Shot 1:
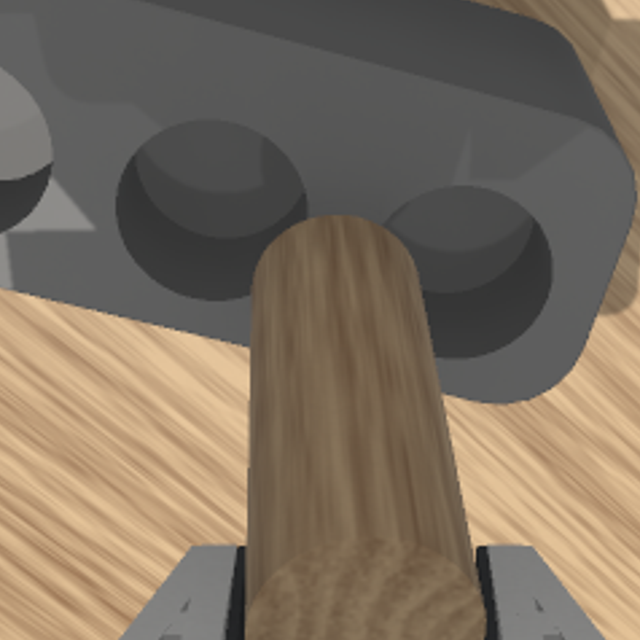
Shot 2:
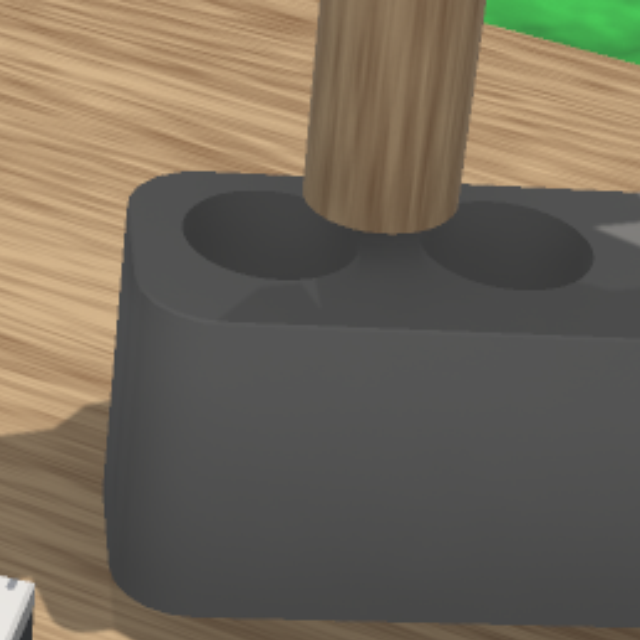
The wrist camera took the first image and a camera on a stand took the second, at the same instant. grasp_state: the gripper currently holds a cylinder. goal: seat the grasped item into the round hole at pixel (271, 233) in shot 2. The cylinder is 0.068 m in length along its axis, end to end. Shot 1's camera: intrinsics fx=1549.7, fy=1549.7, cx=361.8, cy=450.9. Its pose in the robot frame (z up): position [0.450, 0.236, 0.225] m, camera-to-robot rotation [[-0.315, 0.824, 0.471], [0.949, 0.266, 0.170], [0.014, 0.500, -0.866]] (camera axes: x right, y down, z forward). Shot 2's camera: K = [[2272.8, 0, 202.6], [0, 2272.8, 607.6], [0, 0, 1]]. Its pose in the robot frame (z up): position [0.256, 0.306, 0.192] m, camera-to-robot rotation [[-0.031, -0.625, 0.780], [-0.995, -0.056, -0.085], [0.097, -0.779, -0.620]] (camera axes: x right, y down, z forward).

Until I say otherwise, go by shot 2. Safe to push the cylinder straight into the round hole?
No. Swing the cylinder's back end 2° right, pivoting on its leading end. Move the cylinder 13.5 mm left and 7.5 mm toward the camera. Then guide it straight in.
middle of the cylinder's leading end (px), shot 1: (335, 293)
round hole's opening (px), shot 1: (459, 275)
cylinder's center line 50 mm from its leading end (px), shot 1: (355, 518)
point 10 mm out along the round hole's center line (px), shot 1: (464, 308)
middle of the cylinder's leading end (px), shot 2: (380, 195)
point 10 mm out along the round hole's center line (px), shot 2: (280, 165)
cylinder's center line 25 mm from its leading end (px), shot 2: (400, 17)
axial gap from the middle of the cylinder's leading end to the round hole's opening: 3.8 mm
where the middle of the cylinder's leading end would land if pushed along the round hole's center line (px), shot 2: (376, 221)
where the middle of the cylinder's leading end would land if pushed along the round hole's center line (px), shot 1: (335, 280)
